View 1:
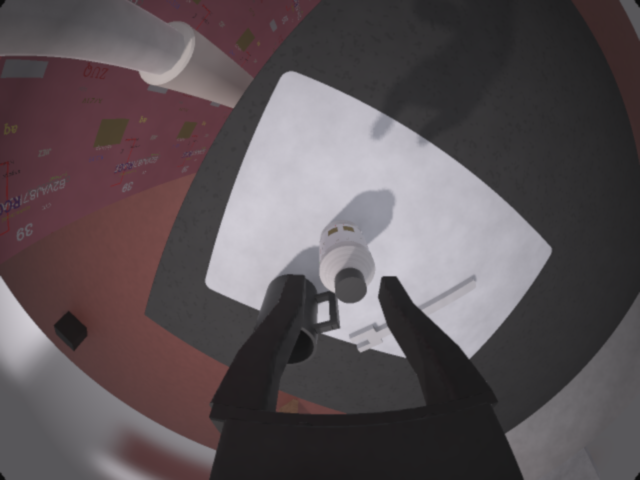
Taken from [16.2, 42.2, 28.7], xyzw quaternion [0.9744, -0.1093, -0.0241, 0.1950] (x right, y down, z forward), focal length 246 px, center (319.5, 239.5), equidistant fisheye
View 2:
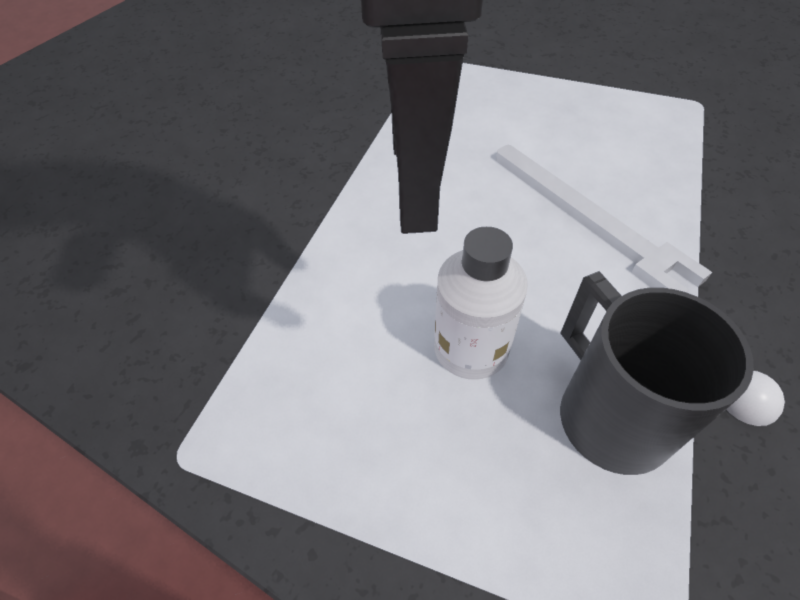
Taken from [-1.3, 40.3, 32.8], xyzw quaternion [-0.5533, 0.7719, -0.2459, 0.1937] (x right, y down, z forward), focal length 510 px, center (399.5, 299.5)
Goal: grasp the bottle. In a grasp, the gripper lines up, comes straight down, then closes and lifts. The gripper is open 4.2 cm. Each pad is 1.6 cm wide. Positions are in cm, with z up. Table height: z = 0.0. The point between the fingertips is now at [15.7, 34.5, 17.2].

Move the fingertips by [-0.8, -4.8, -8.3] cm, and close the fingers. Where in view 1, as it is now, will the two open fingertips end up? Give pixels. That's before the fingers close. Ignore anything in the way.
[315, 281] and [358, 281]

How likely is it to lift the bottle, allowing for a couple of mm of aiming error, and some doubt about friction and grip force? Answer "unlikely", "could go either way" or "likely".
unlikely

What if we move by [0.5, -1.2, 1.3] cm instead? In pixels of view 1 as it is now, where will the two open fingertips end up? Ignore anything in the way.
[319, 316] and [394, 316]

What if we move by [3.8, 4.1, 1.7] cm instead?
[366, 210] and [453, 215]

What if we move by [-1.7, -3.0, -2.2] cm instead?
[294, 308] and [354, 309]

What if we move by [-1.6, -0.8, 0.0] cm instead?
[282, 302] and [354, 303]

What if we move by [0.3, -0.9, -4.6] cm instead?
[316, 261] and [372, 263]

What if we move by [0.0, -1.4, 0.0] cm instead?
[311, 305] and [381, 306]

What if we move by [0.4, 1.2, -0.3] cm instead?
[307, 265] and [383, 266]

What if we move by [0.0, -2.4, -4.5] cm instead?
[316, 279] and [370, 280]
